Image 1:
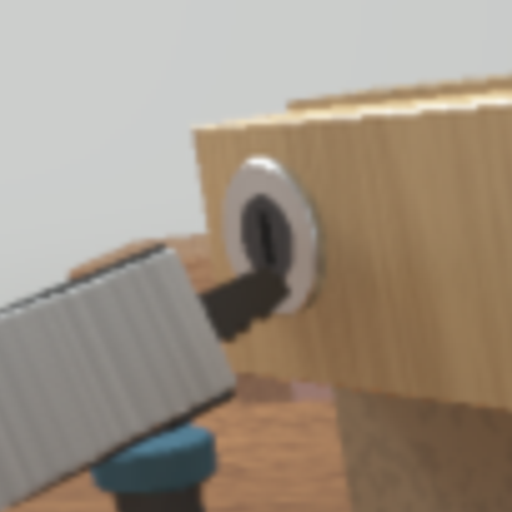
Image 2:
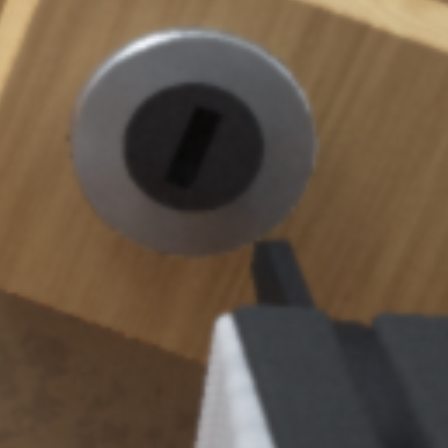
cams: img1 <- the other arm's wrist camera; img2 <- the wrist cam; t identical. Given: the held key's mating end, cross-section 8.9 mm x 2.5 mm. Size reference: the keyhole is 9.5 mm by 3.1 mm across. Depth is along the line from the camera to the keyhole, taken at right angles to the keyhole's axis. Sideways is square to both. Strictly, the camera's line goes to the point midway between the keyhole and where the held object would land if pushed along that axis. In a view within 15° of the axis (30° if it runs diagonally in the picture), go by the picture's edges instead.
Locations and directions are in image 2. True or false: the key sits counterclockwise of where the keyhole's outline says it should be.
True.

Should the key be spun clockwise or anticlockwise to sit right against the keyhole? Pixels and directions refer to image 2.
clockwise

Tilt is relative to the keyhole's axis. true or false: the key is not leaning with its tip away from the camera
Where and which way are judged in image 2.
true

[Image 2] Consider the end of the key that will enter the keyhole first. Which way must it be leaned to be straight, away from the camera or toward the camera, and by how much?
Away from the camera, 11°

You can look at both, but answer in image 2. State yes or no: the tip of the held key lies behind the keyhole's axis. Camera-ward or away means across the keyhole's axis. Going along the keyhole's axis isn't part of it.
yes

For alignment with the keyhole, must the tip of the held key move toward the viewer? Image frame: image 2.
yes
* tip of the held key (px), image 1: (283, 287)
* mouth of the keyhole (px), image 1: (266, 238)
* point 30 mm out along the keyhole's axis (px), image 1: (113, 268)
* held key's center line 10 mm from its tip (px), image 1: (238, 307)
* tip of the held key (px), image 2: (263, 257)
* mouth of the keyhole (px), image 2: (192, 147)
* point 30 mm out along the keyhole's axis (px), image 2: (235, 278)
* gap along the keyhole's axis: 5 mm
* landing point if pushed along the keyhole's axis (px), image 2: (255, 235)
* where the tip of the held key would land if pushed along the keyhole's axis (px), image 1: (309, 281)

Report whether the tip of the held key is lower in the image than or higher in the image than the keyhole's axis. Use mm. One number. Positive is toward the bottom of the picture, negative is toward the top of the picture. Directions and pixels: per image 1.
+8

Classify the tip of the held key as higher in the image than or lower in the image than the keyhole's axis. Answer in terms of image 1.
lower

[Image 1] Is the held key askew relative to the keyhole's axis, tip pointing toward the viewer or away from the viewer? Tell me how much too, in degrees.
6° away

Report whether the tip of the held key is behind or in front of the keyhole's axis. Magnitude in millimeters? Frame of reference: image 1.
9 mm in front

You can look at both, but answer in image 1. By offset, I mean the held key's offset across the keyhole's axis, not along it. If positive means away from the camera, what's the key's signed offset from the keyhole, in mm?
-9 mm
